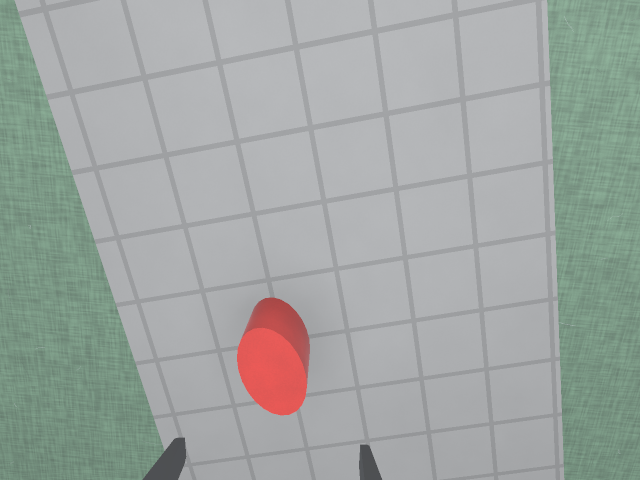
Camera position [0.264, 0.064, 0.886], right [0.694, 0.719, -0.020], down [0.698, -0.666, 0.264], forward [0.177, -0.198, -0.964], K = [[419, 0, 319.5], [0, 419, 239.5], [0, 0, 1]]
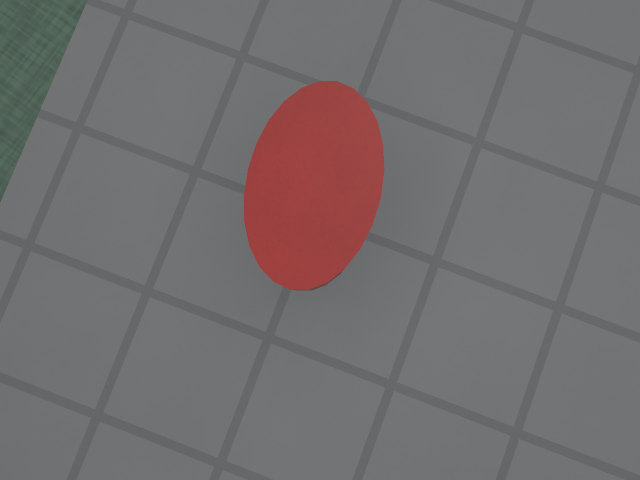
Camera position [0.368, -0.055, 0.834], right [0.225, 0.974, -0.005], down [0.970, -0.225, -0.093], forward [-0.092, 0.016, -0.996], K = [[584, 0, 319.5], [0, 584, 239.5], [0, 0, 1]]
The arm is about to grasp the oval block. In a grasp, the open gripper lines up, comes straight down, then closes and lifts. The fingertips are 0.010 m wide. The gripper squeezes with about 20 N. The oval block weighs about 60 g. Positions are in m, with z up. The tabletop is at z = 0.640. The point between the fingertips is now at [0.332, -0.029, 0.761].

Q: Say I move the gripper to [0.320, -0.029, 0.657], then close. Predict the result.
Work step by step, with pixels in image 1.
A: Open fingertips: [228, 305] and [333, 308]
Their height above the table: 0.017 m
Way in: clear.
The fingers overlap it by 0.025 m from their tips.
They meet a corner or a slope.
That's too steep for friction to hold.
Answer: It slips out as the fingers close.

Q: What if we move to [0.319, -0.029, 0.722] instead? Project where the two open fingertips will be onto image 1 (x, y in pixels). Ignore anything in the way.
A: [193, 365] and [334, 370]

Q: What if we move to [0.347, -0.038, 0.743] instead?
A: [213, 450] and [365, 456]
